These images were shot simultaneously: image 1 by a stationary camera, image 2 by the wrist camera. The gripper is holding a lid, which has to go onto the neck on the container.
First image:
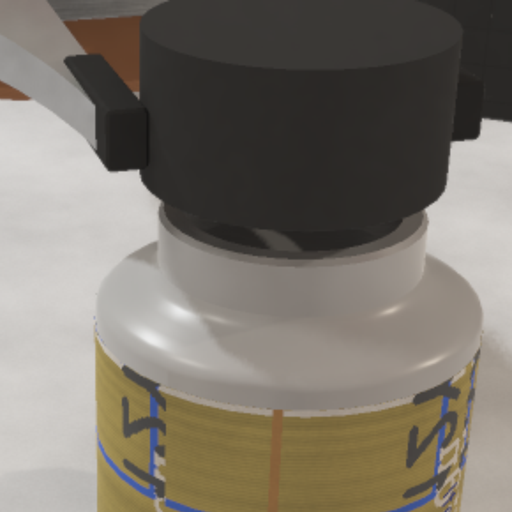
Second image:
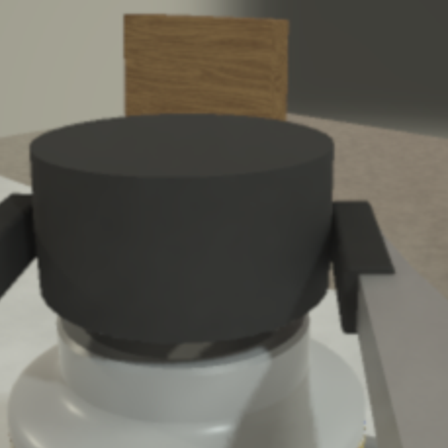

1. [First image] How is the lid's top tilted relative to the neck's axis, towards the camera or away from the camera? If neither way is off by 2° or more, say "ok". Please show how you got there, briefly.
If it were straight, the lid would be seen about 70° from end-on
It's seen about 70° from end-on
Its top leans 70 - 70 = 0°
Answer: ok
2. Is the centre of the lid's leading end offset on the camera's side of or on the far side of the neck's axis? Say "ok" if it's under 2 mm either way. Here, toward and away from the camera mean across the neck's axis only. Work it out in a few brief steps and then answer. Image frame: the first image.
The first image: bottom at (291, 174), neck at (292, 208)
The second image: bottom at (184, 279), neck at (182, 310)
Let g be the gap along the axis, d the offset away from the first image's camera, and s the offset to the right in the first image
s ≈ -0.4 mm
In the first image it looks 5.5 mm out along the axis: 0.93 g + 0.36 d = 5.5
In the second image it looks 5.4 mm out along the axis: 0.91 g - 0.36 d + 0.2 s = 5.4
Solving: g = 6.0 mm, d = -0.1 mm
Answer: ok
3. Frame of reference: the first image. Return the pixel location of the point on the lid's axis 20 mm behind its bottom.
(298, 53)
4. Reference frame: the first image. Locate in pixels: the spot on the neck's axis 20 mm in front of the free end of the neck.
(299, 90)
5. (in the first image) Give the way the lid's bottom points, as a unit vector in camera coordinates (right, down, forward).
[0.00, 0.87, 0.49]
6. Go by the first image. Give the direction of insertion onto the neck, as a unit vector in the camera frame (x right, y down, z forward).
[0.00, 0.87, 0.49]
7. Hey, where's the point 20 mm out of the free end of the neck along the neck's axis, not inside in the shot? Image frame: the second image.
(179, 201)
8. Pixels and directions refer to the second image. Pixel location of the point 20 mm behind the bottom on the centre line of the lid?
(181, 167)
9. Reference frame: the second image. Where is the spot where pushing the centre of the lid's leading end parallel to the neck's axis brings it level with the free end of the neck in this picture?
(185, 310)
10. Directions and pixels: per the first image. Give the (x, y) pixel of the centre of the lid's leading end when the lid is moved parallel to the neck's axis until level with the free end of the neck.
(290, 208)
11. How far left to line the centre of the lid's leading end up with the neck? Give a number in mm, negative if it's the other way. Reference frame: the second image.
0.4
